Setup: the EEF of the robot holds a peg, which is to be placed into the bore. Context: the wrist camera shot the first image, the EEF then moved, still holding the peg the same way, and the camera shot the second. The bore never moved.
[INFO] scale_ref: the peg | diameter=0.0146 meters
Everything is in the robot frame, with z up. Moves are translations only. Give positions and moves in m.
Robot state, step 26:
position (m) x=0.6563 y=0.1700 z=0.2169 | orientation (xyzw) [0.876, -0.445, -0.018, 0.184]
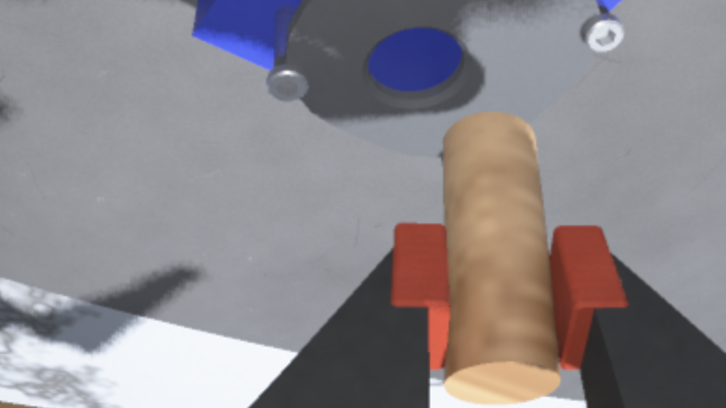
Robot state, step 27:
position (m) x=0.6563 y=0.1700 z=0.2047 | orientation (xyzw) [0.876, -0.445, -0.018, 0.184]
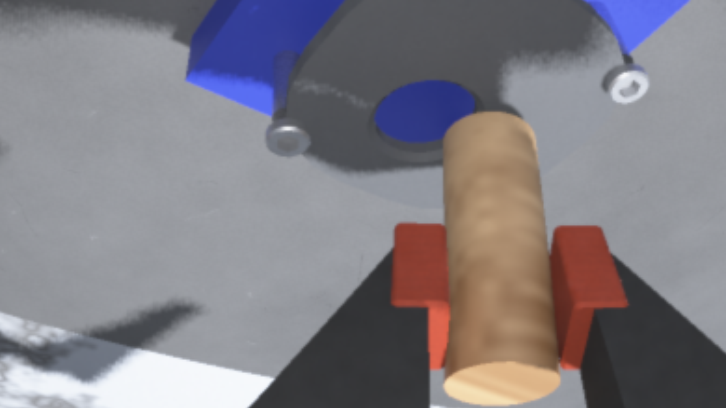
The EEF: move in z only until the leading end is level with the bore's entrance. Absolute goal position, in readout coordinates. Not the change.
x=0.6563 y=0.1700 z=0.2024
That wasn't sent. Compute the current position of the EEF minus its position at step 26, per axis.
x=0.0000 y=0.0000 z=-0.0122
